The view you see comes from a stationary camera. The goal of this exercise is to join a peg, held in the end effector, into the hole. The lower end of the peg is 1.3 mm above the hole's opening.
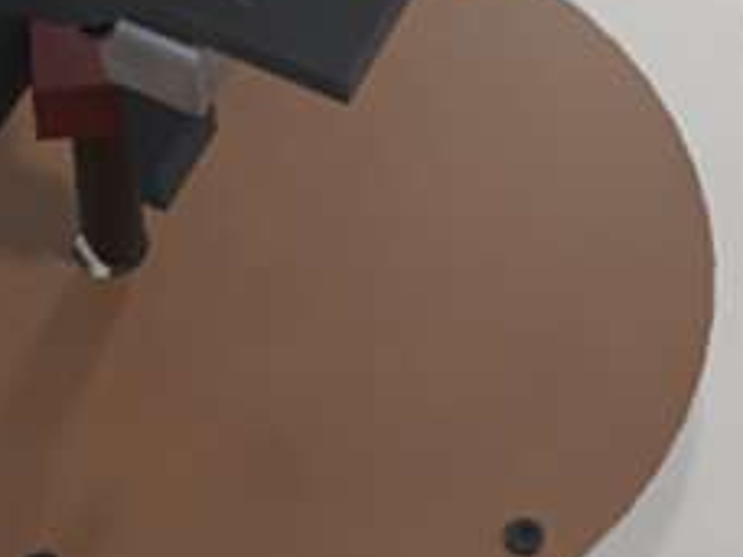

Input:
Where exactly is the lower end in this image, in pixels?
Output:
(114, 250)
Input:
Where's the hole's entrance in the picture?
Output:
(111, 245)
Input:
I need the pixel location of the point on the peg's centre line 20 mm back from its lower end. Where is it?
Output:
(108, 174)
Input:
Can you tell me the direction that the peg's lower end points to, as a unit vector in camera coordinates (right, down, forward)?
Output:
[-0.05, 0.65, 0.75]
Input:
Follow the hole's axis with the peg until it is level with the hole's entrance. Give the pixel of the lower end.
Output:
(115, 255)
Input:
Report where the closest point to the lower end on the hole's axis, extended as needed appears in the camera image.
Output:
(110, 240)
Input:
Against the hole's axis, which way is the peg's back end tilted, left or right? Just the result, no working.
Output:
right
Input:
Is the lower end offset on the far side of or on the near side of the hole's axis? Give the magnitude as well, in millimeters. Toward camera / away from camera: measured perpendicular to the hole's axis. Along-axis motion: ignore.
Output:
near side, 2.1 mm
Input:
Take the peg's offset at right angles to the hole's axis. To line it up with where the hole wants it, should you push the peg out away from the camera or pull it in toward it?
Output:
Push out
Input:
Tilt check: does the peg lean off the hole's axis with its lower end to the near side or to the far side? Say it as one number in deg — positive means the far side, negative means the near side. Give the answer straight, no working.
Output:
-4
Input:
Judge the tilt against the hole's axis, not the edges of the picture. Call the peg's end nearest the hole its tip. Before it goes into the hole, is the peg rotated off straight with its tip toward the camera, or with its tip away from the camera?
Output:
It's rotated with its tip toward the camera.
